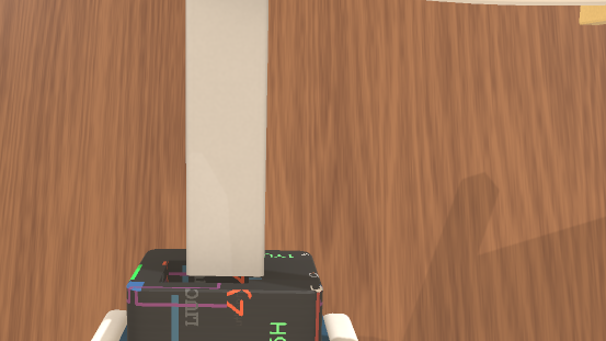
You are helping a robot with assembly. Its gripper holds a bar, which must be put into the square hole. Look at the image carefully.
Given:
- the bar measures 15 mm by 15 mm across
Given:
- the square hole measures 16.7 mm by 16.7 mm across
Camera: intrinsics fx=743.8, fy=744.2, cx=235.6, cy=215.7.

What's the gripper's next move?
Move the bar 4 mm left and 3 mm towards the camera. Then guide it straight in.
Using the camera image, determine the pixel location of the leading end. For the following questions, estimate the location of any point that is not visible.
(226, 266)
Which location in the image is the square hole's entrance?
(206, 271)
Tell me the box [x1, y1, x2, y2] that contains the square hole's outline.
[158, 260, 248, 283]
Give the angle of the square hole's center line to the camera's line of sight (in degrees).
75°
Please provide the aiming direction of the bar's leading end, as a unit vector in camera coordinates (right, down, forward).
[-0.01, 0.98, 0.18]
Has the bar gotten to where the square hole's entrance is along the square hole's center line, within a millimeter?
yes
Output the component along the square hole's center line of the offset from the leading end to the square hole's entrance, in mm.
0 mm
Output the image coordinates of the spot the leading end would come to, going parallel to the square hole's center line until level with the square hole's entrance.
(226, 267)
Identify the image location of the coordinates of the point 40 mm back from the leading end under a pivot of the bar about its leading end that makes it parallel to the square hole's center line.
(227, 63)
